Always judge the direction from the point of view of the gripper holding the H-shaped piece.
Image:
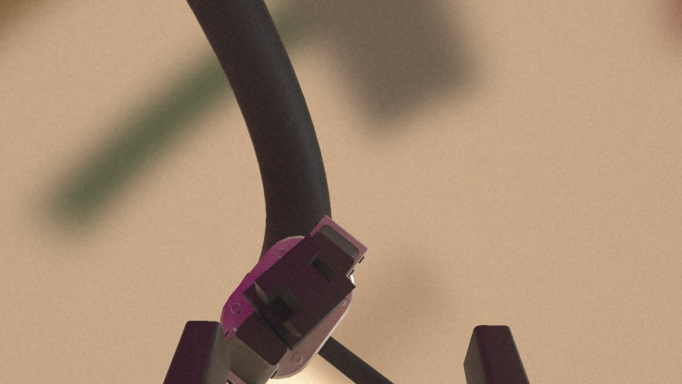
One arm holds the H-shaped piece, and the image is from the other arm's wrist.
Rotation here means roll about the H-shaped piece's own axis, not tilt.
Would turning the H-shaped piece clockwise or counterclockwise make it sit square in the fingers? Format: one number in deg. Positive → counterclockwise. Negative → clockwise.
-10
